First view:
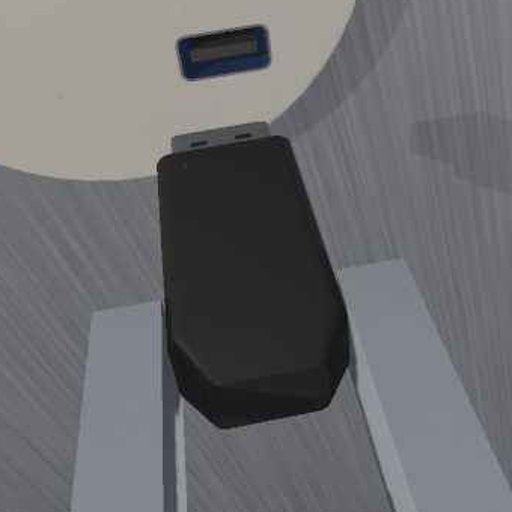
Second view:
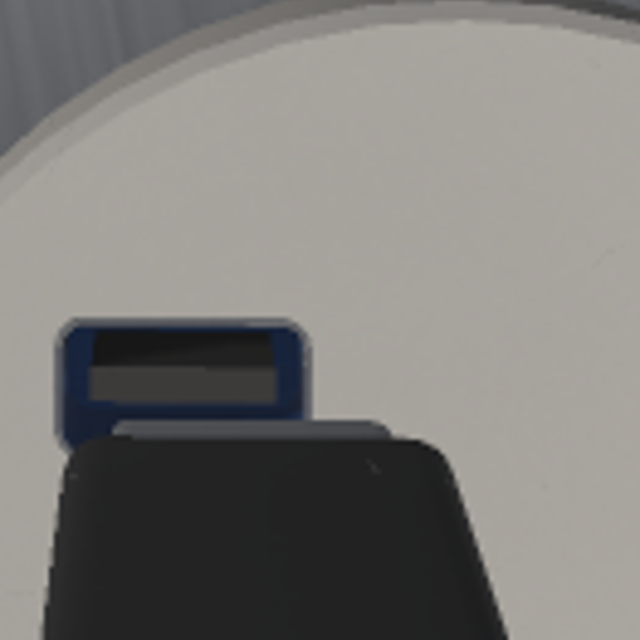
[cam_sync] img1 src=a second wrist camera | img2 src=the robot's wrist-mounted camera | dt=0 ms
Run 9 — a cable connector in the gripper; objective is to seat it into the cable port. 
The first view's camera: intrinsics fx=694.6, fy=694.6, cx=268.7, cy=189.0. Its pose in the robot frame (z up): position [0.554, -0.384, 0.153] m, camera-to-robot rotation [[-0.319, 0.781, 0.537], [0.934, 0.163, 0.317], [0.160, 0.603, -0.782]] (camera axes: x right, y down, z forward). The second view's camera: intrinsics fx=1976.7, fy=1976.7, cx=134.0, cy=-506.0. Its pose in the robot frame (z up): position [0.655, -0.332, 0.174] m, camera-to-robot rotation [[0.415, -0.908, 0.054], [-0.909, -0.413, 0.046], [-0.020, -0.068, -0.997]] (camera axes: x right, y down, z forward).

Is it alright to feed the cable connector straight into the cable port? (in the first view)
No. Move the cable connector 0.40 cm right and 0.37 cm towards the camera. Then push it straight in.

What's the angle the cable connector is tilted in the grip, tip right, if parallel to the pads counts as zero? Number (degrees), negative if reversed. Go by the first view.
-1
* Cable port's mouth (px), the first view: (224, 53)
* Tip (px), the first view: (222, 147)
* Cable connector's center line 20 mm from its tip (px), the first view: (237, 225)
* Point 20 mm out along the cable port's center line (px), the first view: (237, 106)
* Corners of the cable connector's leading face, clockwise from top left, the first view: (169, 135), (267, 118), (272, 158), (178, 174)
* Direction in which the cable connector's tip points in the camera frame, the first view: [-0.16, -0.60, 0.78]
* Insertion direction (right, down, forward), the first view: [-0.16, -0.60, 0.78]
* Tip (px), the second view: (251, 490)
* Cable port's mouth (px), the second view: (183, 389)
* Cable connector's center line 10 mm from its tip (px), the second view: (259, 573)
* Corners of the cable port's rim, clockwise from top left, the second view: (62, 324), (303, 326), (304, 454), (61, 452)
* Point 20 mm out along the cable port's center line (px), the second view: (184, 518)
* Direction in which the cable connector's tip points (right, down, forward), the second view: [0.02, 0.07, 1.00]
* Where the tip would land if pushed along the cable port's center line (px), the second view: (237, 332)
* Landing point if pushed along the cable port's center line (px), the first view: (208, 74)

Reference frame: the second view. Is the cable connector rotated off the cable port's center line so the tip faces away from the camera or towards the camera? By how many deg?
0°
